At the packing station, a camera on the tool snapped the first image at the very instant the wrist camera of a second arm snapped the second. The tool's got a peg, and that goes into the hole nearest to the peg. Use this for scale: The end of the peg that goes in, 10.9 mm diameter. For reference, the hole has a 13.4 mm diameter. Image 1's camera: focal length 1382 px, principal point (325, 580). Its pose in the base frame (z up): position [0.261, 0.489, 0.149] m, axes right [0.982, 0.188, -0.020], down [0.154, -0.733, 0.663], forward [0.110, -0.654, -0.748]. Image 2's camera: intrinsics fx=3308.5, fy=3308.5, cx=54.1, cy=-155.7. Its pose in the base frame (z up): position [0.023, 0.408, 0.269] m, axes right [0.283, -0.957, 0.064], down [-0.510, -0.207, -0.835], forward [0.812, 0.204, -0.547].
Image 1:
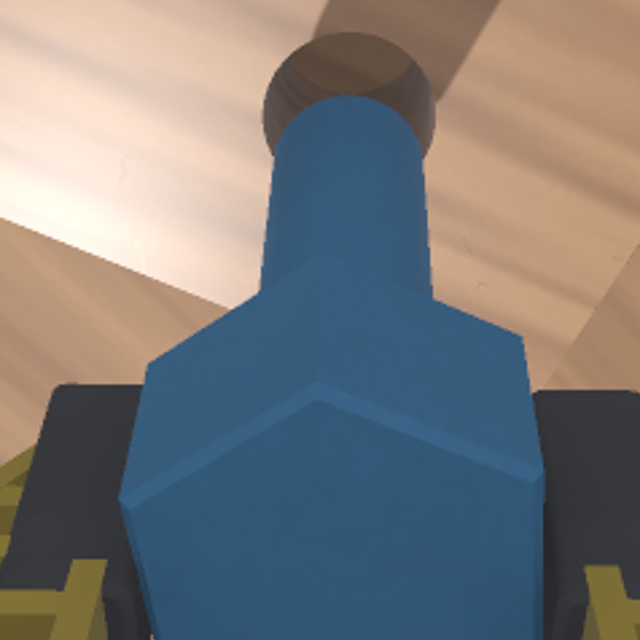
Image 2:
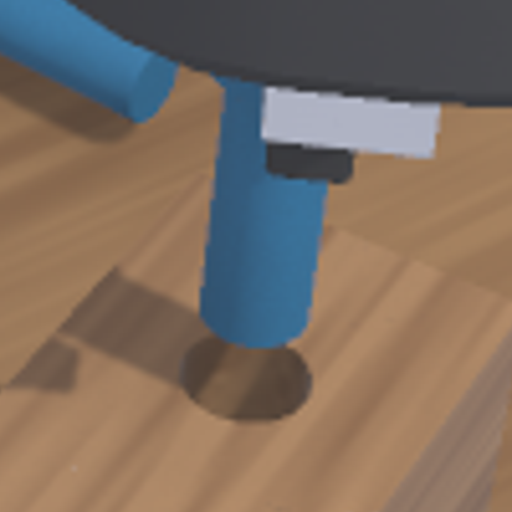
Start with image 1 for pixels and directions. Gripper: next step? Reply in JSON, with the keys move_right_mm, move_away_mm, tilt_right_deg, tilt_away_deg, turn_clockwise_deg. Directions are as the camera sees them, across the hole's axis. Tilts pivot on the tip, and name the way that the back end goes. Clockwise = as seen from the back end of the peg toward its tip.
{"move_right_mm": 0.0, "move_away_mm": 0.0, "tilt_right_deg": 0, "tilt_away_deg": 0, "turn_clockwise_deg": 0}
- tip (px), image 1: (348, 169)
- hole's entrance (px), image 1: (349, 119)
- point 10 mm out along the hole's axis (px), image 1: (348, 177)
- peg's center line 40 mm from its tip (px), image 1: (341, 516)
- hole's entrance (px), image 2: (245, 376)
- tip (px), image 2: (254, 310)
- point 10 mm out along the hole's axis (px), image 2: (255, 300)
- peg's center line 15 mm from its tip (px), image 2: (269, 191)
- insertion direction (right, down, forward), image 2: [-0.06, 0.83, 0.55]
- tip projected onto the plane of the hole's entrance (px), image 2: (245, 376)
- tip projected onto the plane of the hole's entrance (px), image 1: (349, 119)
